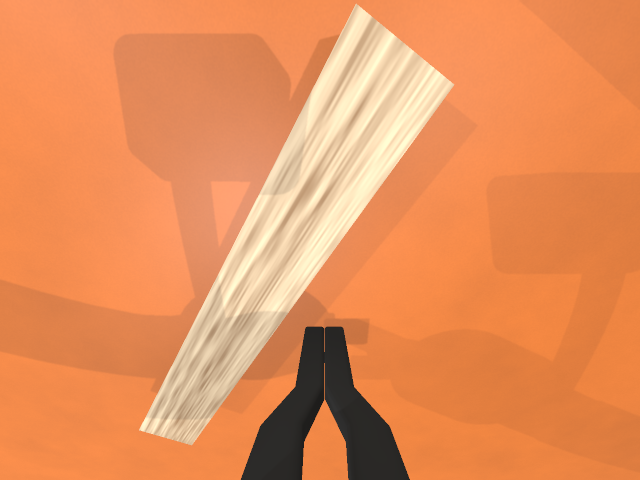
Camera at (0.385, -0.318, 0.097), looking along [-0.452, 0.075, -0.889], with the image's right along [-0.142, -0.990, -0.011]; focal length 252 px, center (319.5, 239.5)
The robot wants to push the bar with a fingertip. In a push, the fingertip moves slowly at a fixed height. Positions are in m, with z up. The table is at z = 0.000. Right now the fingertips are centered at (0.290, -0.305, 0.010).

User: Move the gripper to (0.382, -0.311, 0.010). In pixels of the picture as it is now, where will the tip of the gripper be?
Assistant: (303, 125)

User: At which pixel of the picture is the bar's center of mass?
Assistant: (245, 302)

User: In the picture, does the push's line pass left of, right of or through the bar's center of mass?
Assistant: Right of it

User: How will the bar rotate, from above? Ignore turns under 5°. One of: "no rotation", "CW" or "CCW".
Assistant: CCW

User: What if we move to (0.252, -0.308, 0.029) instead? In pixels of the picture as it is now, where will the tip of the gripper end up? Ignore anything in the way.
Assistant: (340, 421)
